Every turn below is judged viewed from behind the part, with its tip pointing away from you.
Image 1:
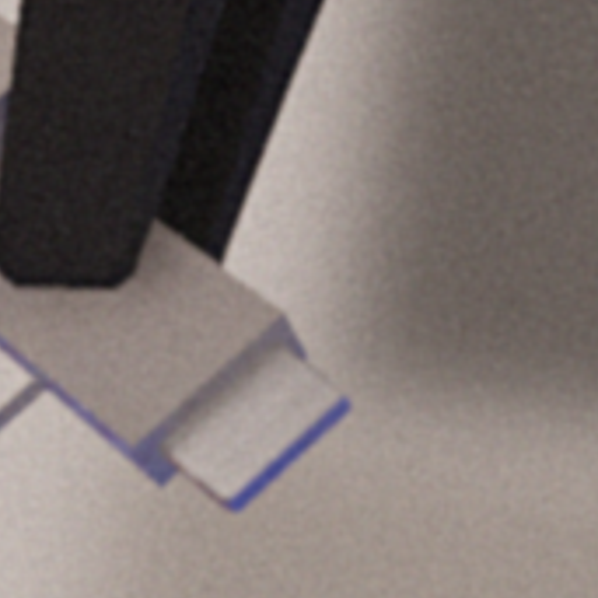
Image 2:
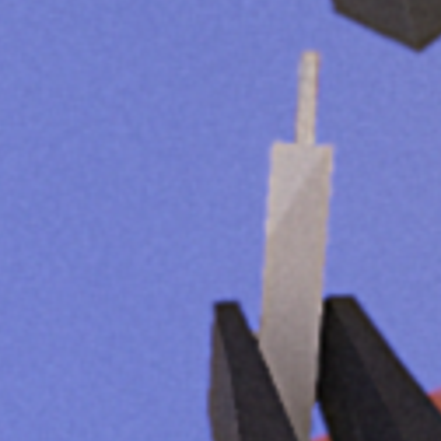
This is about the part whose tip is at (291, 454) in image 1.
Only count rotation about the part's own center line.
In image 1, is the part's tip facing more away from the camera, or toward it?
Toward

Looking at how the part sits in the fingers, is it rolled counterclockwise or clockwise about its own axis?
Counterclockwise
